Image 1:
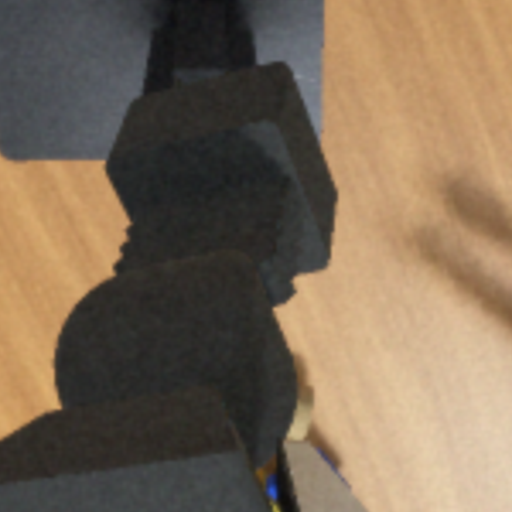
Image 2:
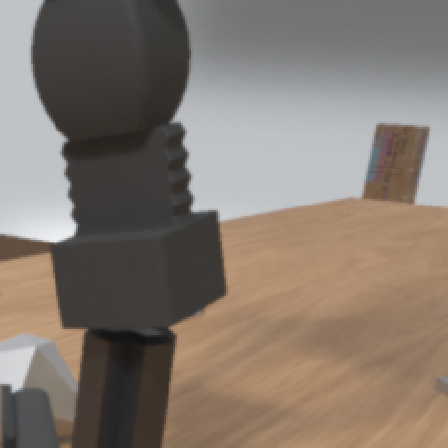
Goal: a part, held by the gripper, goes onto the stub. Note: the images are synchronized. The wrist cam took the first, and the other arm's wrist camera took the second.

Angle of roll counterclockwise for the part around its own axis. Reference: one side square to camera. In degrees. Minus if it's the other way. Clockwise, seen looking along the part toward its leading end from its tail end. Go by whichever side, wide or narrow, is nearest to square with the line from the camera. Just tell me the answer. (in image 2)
-30.7
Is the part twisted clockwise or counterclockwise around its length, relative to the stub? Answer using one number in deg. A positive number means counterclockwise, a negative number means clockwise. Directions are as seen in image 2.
19.3
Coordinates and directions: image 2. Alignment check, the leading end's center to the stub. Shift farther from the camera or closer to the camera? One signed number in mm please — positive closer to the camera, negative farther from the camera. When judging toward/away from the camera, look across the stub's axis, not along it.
-5.8
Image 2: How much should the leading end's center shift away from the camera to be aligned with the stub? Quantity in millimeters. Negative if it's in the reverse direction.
5.8
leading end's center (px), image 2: [144, 311]
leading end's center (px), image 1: [234, 150]
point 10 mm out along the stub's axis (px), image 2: [136, 287]
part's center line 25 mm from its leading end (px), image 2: [131, 209]
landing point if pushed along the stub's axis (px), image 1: [234, 140]
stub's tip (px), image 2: [131, 326]
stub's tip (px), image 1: [201, 130]
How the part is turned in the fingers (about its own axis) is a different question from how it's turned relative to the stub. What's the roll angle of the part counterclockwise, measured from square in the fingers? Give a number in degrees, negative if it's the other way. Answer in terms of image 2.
21.3
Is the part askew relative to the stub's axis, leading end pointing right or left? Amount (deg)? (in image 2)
14.5 degrees right
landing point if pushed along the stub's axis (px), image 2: [142, 332]
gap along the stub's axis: 5.2 mm
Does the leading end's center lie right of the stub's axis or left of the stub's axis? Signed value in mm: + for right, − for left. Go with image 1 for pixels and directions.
6.1
